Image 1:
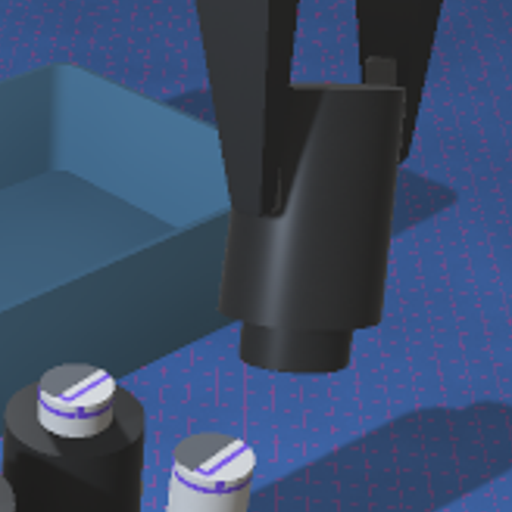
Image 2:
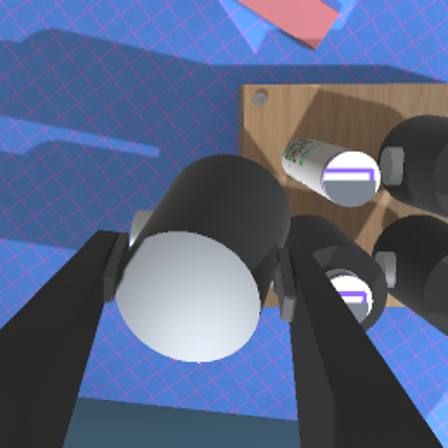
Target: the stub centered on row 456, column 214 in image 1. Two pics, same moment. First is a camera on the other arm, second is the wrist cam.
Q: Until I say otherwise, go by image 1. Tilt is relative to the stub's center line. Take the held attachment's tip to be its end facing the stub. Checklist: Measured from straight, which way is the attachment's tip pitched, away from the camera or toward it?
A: The tip is pitched 20.4° toward the camera.
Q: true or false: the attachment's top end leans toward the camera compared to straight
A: false
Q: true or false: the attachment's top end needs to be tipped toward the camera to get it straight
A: true
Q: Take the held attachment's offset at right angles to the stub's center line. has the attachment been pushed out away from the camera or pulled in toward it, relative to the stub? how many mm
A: pushed out away from the camera, 31.6 mm
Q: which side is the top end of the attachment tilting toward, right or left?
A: left
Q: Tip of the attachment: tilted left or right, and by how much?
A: Right by 2.7°
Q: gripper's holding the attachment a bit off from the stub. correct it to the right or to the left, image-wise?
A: to the left
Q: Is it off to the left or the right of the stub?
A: right
